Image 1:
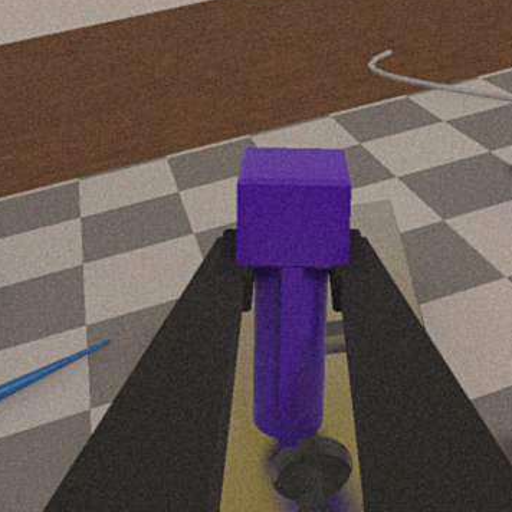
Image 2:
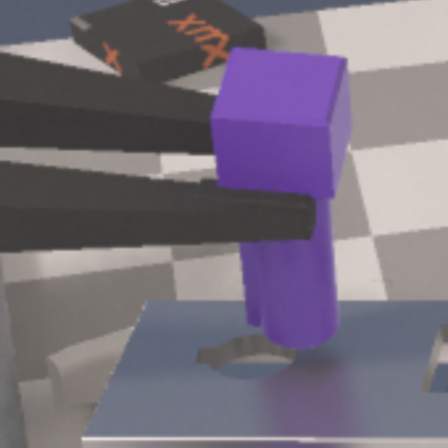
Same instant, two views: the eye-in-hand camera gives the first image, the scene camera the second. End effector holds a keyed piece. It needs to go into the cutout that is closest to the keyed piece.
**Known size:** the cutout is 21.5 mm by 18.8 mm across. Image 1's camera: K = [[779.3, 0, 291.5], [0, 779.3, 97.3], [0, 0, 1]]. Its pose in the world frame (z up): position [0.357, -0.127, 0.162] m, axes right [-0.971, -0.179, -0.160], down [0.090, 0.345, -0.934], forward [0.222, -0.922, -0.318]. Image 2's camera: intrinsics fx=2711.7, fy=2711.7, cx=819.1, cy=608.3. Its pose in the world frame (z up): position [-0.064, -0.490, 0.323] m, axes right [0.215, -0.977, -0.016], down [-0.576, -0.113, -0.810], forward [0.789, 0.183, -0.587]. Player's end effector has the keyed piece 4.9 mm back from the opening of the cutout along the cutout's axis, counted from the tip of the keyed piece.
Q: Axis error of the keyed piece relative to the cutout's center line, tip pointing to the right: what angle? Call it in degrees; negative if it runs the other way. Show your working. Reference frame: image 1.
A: Tip at x=287, y=419
50 mm back along its center line: x=292, y=219
If it were straight, that would be at x=250, y=231
The difference has a component of 44.7 px to the right
At about 4.64 px/mm, that's 44.7 / 4.64 = 9.6 mm
Its upper end leans asin(9.6 / 50) = 11° that way, so its tip points to the left
So: -11
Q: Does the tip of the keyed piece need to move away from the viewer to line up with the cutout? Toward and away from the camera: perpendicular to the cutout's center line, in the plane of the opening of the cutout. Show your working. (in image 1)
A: Image 1: tip at x=287, y=419, cutout at x=311, y=467
Image 2: tip at x=300, y=326, cutout at x=252, y=356
Let g be the gap along the axis, d the offset away from image 1's camera, and s the offset to the right in image 1
s ≈ -3.1 mm
In image 1 it looks 10.9 mm out along the axis: 0.72 g + 0.69 d + 0.01 s = 10.9
In image 2 it looks 11.0 mm across the axis (right is positive): 0.99 d - 0.15 s = 11.0
Solving: g = 5.0 mm, d = 10.6 mm
So: no
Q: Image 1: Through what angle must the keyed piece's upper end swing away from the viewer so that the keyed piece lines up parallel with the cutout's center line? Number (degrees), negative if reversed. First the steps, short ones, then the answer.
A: If it were straight, the keyed piece would be seen about 49° from end-on
It's seen about 54° from end-on
Its upper end leans 54 - 49 = 5° away from the viewer, so its tip points toward the viewer
So: -5
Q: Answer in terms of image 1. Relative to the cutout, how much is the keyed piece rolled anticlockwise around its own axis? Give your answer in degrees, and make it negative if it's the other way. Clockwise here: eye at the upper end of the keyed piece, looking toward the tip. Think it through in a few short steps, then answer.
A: Across its tip, its midline runs from x=256, y=419 to x=319, y=420
Matched to the cutout, that would run from x=256, y=419 to x=319, y=420
So it's rolled about 0°
So: 0
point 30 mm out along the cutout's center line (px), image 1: x=289, y=355
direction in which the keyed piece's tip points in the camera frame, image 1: [-0.02, 0.97, 0.23]
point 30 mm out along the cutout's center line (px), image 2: x=232, y=231
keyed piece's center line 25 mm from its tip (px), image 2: x=292, y=234
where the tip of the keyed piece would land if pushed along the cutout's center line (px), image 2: x=303, y=346
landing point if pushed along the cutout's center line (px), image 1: x=291, y=436
